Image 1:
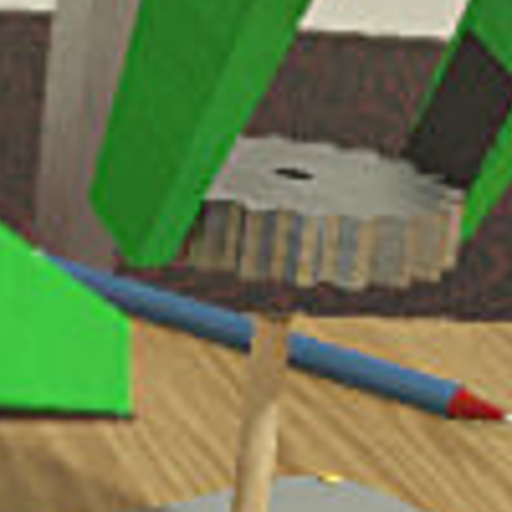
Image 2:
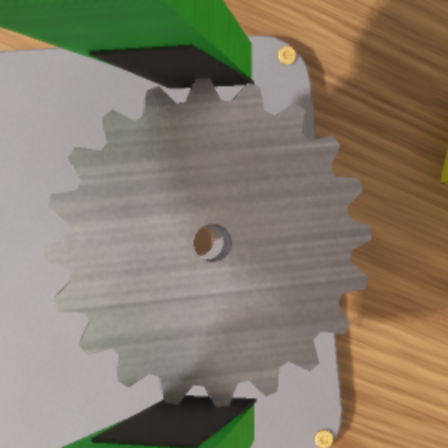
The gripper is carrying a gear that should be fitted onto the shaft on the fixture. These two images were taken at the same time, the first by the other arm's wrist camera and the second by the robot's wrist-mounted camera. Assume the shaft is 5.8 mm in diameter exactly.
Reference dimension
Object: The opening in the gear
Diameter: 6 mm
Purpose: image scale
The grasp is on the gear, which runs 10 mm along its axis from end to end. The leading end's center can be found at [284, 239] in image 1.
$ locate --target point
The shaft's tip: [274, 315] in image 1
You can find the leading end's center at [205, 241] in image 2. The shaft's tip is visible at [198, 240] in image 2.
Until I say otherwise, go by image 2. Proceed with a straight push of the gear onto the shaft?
Yes. It's lined up and straight, so slide it straight on.
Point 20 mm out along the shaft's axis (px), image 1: [290, 187]
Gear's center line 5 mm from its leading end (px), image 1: [288, 206]
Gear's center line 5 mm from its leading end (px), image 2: [209, 242]
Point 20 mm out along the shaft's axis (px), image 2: [211, 242]
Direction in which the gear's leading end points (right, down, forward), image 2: [-0.17, 0.00, 0.99]
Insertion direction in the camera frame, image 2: [-0.17, 0.00, 0.98]
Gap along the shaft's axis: 12.0 mm
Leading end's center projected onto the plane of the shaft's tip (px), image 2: [197, 240]
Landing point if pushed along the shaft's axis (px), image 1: [274, 315]
